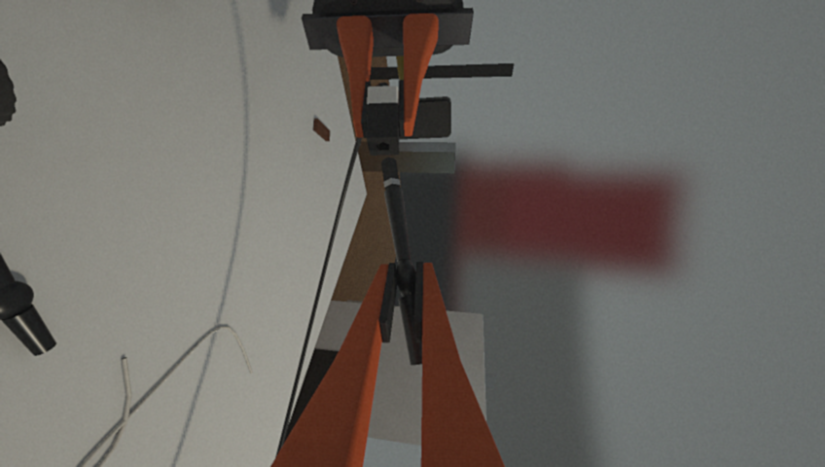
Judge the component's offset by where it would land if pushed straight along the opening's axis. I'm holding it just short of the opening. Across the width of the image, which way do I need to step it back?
To the left.
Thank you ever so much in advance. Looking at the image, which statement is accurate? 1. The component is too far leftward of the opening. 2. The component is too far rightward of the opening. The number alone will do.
2
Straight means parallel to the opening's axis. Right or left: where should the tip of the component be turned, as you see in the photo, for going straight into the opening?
right
